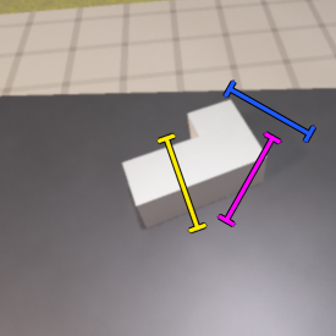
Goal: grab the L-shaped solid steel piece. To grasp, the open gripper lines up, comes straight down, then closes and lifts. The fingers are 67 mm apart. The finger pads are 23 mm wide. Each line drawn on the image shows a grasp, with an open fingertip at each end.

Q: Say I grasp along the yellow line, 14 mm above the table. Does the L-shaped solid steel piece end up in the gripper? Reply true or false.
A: true
